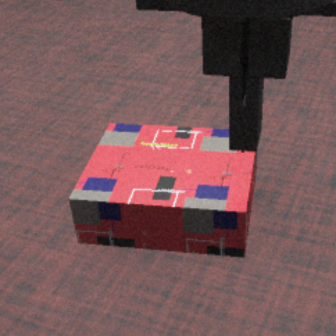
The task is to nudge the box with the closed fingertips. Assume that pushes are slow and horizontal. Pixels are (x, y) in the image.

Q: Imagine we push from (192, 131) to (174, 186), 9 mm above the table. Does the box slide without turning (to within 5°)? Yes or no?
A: Yes
